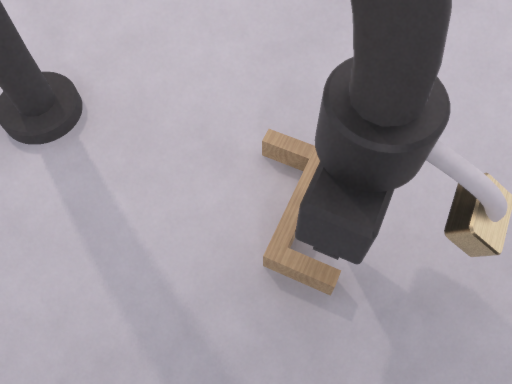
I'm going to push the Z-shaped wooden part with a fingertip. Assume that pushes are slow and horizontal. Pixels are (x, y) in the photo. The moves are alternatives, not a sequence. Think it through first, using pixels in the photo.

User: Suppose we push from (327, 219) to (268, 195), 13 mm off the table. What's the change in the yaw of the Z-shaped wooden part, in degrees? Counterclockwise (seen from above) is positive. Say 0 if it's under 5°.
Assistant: Center of mass: (297, 207)
The line of the push goes through the center of mass.
That leaves almost no lever to turn it.
Answer: 0

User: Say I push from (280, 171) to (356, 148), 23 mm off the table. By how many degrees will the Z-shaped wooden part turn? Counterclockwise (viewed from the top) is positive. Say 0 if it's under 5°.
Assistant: Center of mass: (297, 207)
Looking along the push, its line passes 39 mm left of the center of mass.
Pushing on the left turns it clockwise.
Answer: -26

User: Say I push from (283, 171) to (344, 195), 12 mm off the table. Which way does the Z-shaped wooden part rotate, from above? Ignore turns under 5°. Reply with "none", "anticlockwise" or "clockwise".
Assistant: Center of mass: (297, 207)
Looking along the push, its line passes 32 mm left of the center of mass.
Pushing on the left turns it clockwise.
Answer: clockwise

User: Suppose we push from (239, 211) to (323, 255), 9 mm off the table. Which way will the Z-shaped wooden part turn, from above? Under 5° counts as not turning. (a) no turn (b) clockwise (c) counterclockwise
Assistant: Center of mass: (297, 207)
Looking along the push, its line passes 31 mm right of the center of mass.
Pushing on the right turns it counterclockwise.
Answer: c

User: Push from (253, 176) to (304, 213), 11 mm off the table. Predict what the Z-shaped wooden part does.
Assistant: Center of mass: (297, 207)
The line of the push goes through the center of mass.
That leaves almost no lever to turn it.
Answer: It slides along with almost no turn.

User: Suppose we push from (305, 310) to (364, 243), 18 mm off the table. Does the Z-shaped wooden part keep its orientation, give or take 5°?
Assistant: Center of mass: (297, 207)
Looking along the push, its line passes 71 mm right of the center of mass.
Pushing on the right turns it counterclockwise.
Answer: No.

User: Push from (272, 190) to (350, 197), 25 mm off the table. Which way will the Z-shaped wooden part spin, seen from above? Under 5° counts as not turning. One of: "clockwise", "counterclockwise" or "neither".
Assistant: Center of mass: (297, 207)
Looking along the push, its line passes 11 mm left of the center of mass.
Pushing on the left turns it clockwise.
Answer: clockwise

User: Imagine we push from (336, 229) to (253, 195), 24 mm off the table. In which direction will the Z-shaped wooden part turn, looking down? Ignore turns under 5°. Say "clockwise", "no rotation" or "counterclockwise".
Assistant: Center of mass: (297, 207)
Looking along the push, its line passes 11 mm left of the center of mass.
Pushing on the left turns it clockwise.
Answer: clockwise
